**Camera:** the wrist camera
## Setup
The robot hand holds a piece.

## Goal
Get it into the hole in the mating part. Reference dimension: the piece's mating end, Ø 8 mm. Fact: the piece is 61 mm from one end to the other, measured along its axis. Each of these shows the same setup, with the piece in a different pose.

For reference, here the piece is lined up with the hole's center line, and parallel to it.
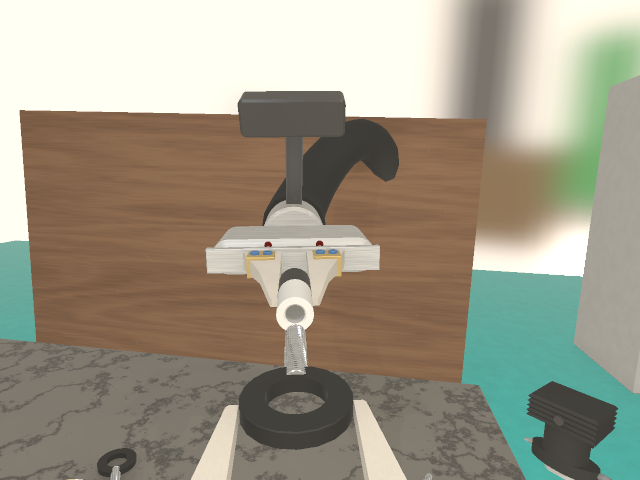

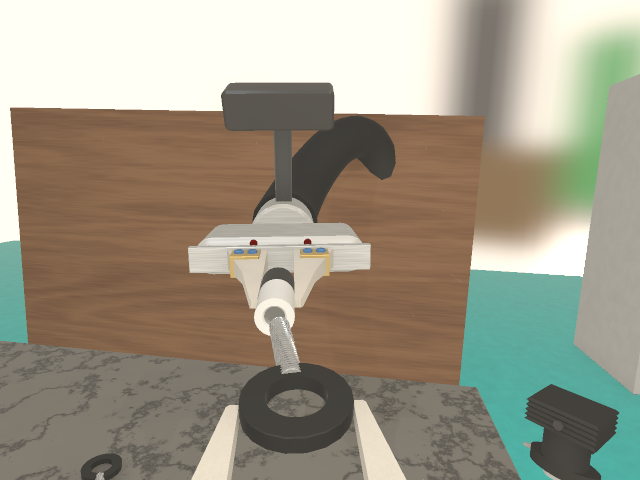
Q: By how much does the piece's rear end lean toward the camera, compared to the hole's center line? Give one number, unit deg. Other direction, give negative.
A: -4
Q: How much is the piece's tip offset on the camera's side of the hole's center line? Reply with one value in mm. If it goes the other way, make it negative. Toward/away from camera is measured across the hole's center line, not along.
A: +0.3
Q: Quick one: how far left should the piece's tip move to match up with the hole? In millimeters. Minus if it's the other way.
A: +2.1
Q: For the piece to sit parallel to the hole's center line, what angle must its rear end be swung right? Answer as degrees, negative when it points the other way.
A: -8
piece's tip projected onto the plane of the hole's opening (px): (279, 317)

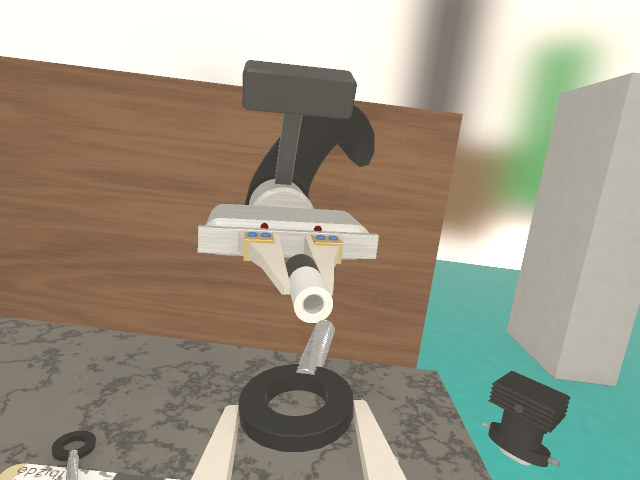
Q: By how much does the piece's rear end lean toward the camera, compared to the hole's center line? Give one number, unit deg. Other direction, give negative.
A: +7
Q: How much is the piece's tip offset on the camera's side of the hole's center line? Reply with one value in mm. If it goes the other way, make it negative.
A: -4.8
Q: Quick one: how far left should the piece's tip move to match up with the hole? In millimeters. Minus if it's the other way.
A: +0.9
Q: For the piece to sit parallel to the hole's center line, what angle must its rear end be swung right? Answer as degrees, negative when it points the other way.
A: +19
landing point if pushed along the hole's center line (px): (319, 314)

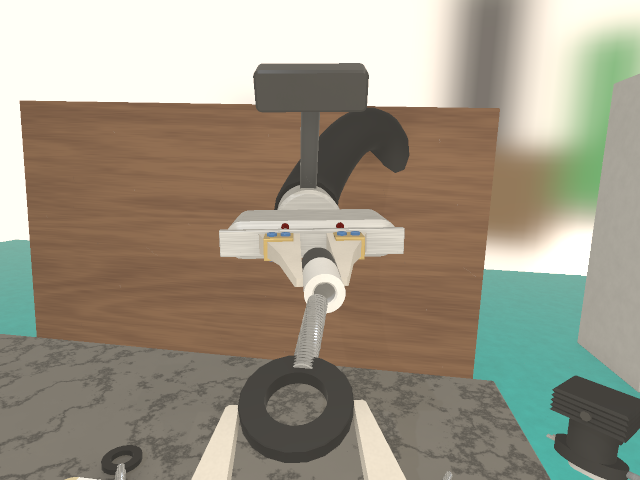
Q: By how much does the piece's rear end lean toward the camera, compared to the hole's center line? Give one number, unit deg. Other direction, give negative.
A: -16
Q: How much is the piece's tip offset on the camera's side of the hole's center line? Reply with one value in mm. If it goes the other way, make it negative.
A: -0.1
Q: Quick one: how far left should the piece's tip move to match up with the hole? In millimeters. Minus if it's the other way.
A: -3.2
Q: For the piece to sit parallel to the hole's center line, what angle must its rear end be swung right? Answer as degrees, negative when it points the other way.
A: +14
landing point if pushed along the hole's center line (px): (316, 295)
